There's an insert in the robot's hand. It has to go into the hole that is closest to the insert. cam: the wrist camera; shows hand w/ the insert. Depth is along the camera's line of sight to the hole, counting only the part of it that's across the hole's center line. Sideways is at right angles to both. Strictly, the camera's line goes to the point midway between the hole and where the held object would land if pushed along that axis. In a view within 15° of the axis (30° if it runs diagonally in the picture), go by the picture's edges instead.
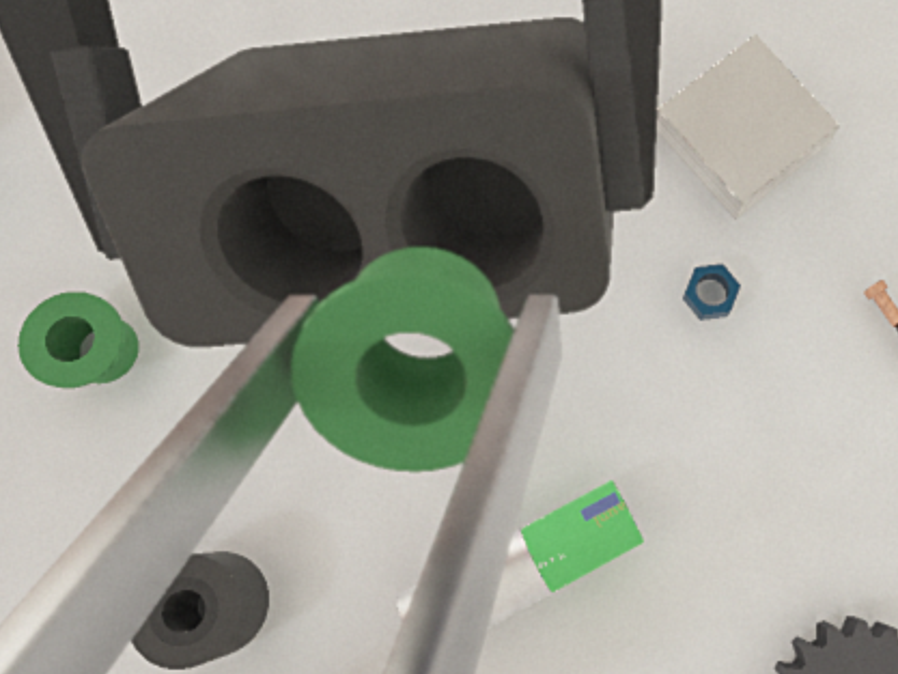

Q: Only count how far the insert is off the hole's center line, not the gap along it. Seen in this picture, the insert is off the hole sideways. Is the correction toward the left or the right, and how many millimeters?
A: Toward the right, 1 mm

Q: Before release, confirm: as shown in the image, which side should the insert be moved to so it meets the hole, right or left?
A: Right

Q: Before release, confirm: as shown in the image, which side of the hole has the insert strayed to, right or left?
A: Left

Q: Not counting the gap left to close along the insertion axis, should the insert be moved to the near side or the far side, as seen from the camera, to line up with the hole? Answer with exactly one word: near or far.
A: near

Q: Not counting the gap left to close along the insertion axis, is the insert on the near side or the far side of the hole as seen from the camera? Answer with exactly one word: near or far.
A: far

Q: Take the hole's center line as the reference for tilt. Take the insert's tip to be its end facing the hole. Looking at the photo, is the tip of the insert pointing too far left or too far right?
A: It's pointing too far left.

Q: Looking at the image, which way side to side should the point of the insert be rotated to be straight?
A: Right

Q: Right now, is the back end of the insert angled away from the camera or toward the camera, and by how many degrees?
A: Toward the camera, 4 degrees

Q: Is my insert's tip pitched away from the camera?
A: Yes.
